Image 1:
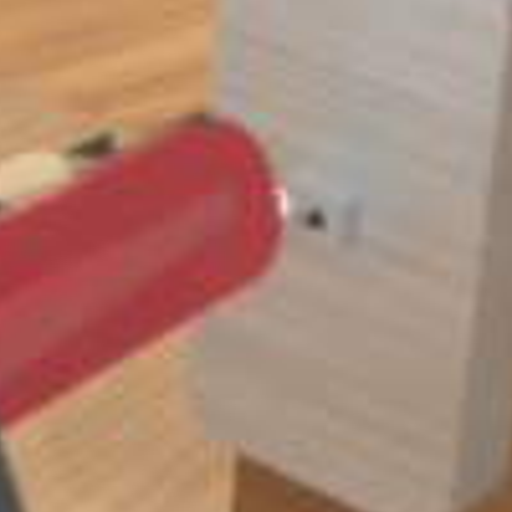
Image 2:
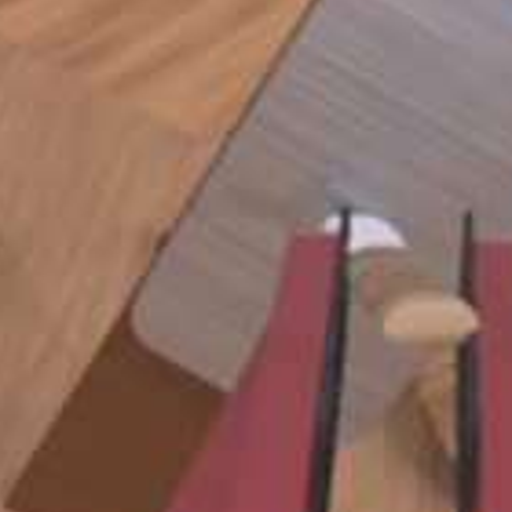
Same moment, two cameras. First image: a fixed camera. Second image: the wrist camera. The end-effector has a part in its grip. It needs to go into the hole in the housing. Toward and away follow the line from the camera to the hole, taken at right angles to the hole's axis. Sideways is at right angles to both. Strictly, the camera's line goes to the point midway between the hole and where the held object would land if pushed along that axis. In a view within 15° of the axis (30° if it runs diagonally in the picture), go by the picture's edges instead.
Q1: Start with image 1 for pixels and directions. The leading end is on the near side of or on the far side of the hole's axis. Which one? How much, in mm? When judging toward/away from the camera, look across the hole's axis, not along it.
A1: 0.7 mm to the far side
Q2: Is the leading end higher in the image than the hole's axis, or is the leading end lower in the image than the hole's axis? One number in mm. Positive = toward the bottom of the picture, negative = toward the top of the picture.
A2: -1.1
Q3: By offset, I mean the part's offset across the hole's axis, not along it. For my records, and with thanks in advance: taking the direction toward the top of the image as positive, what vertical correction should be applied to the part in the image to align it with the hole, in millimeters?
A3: -1.1 mm
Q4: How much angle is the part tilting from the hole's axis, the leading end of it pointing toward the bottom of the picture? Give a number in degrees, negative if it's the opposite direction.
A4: 14.5
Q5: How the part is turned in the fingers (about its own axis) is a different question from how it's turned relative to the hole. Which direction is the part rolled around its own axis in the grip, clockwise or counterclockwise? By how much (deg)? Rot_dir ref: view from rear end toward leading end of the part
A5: Unclear from this view: probably between 9.0° clockwise and 23.0° counterclockwise. A closer look or another angle would help.
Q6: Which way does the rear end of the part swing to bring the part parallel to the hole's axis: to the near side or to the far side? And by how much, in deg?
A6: 21.1° to the far side
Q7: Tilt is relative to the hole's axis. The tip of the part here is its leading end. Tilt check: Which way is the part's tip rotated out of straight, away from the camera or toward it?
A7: The tip is rotated 21.1° away from the camera.
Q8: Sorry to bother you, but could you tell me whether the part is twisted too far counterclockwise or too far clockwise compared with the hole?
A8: Counterclockwise
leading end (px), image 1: [296, 212]
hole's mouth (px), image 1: [310, 217]
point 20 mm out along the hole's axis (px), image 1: [192, 278]
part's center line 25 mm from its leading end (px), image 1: [186, 198]
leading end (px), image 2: [338, 218]
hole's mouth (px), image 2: [346, 223]
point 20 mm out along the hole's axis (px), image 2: [319, 305]
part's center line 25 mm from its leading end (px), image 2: [372, 257]
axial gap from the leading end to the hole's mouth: 0.8 mm
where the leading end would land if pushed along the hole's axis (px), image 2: [339, 215]
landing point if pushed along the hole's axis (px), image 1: [301, 210]
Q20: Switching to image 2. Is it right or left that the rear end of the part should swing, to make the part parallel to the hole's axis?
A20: left
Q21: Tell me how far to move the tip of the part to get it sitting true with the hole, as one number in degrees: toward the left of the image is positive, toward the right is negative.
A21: -11.2°
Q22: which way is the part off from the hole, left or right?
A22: left
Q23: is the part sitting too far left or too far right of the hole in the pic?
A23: too far left
